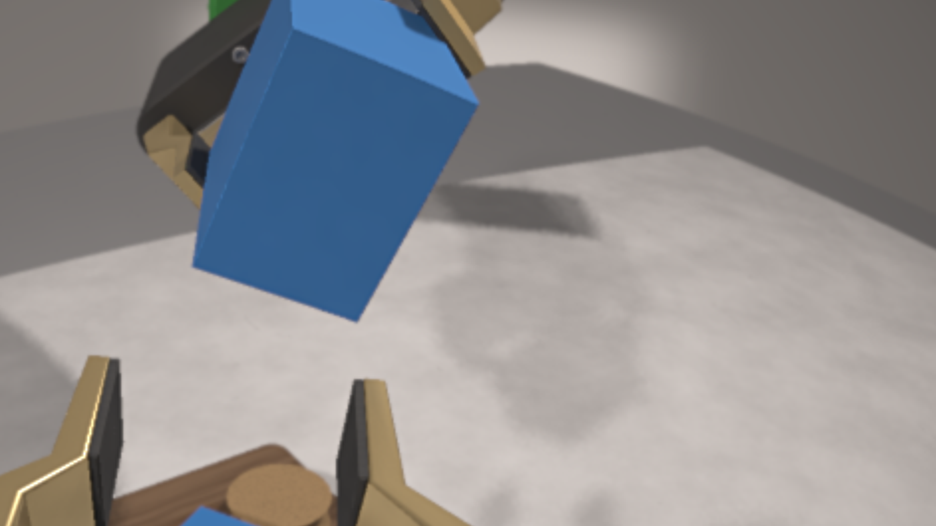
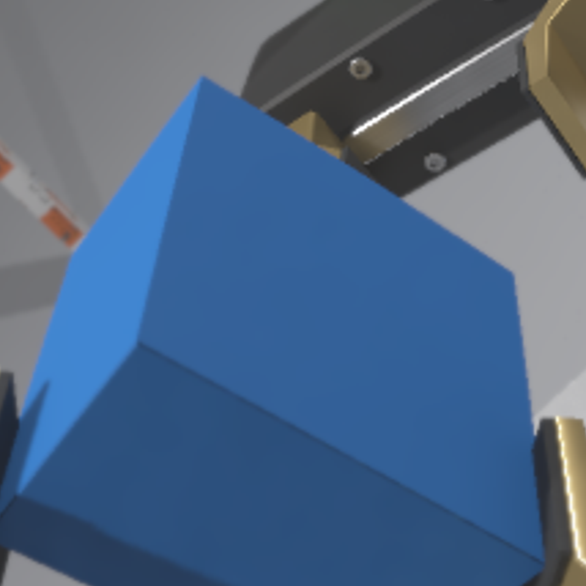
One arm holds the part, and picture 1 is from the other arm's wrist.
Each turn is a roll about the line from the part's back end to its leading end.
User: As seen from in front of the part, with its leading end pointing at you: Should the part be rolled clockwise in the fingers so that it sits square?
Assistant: yes
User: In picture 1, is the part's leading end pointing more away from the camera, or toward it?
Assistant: toward
